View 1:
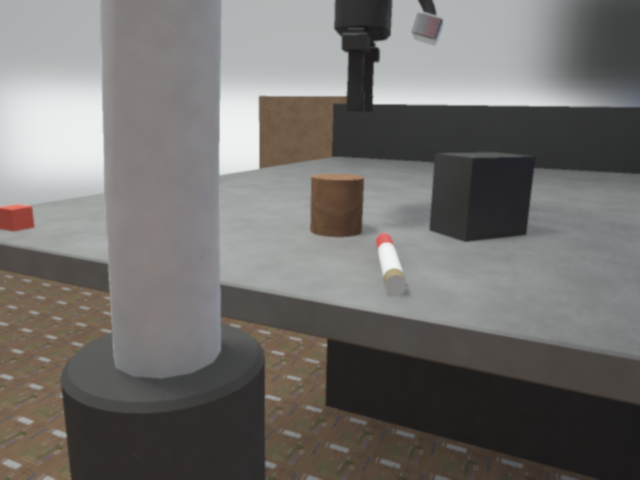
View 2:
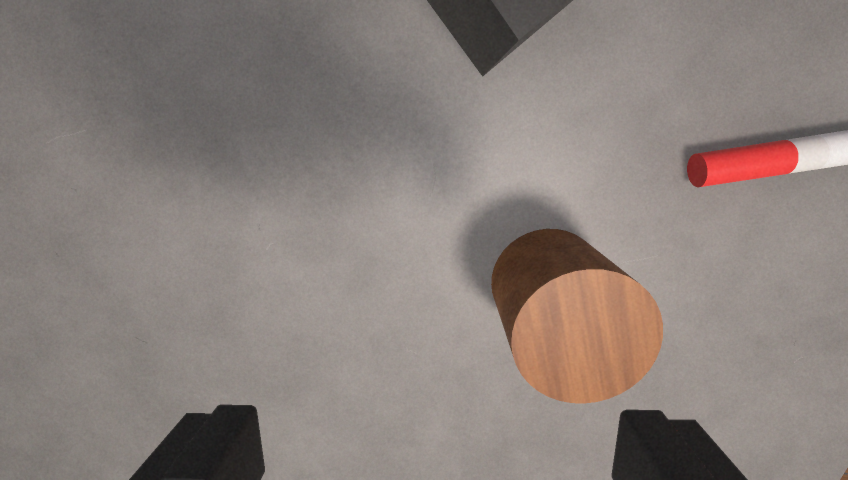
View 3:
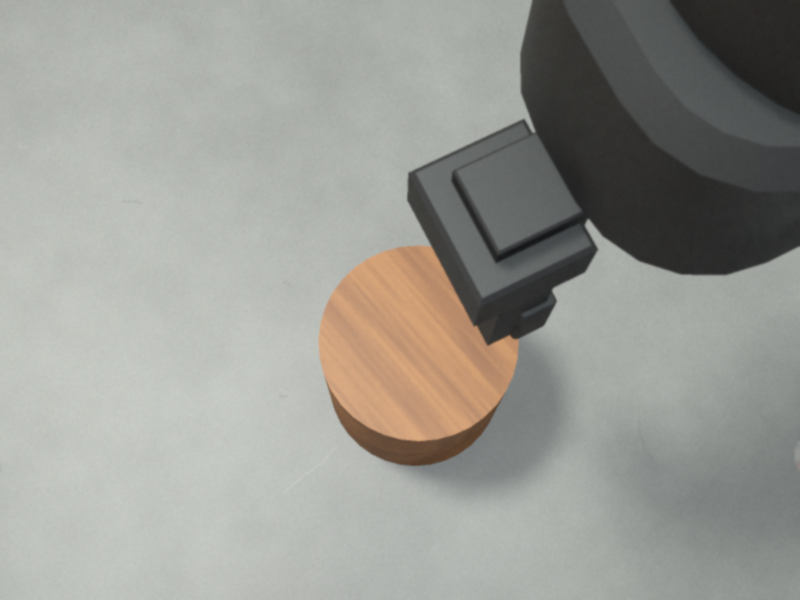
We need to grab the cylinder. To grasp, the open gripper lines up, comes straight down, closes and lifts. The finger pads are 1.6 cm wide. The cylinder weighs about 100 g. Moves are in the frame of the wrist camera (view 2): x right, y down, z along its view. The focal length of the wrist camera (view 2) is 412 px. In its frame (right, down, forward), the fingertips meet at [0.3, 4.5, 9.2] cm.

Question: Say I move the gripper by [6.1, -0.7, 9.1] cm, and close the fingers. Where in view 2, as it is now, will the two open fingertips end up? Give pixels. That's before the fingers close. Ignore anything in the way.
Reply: [476, 325] and [655, 326]

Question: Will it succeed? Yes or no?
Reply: Yes

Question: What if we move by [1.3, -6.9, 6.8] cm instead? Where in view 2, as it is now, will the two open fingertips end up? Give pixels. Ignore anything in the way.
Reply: [363, 179] and [567, 178]

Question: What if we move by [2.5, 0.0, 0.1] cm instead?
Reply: [372, 437] and [726, 443]

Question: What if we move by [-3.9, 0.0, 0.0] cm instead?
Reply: [88, 439] and [437, 444]

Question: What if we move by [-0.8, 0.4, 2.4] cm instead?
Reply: [267, 412] and [546, 416]

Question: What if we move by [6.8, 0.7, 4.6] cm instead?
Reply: [517, 393] and [755, 395]

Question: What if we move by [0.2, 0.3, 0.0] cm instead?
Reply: [268, 452] and [621, 458]

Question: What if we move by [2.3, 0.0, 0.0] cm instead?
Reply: [365, 439] and [720, 444]

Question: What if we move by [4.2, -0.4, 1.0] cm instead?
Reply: [444, 403] and [766, 406]
